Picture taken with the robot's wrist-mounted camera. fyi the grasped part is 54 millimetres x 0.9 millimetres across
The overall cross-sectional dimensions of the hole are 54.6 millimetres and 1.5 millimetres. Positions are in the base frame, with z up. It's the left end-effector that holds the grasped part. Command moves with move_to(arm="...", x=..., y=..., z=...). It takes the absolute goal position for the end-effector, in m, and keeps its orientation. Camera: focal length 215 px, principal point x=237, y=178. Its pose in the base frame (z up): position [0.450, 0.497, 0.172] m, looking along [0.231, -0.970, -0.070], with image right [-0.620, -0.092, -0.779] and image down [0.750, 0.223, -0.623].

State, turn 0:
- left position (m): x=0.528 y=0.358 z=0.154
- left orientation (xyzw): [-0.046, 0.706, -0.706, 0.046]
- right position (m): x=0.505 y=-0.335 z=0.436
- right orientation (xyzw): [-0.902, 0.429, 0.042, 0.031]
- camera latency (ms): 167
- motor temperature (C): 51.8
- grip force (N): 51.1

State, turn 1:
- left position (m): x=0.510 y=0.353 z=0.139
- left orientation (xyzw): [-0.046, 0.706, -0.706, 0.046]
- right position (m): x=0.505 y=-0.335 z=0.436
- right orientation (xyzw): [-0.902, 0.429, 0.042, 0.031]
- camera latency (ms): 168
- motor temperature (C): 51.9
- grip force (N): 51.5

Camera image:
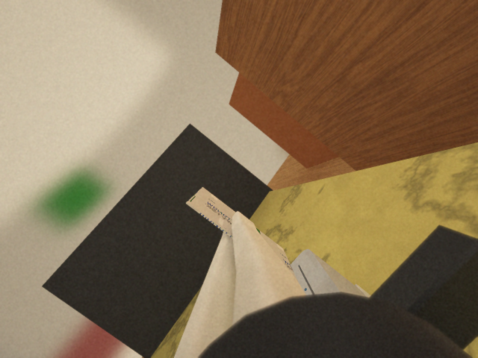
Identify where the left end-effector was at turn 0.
x=0.528 y=0.358 z=0.154
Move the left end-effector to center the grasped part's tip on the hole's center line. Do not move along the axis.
move_to(arm="left", x=0.509, y=0.363, z=0.139)
